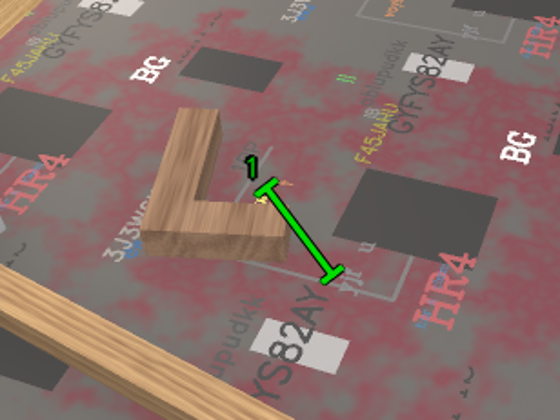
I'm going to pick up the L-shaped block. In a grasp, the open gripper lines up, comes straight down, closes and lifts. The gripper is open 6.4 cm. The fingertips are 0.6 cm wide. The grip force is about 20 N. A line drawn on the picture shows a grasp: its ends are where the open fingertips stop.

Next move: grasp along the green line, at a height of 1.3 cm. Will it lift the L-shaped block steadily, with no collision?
No
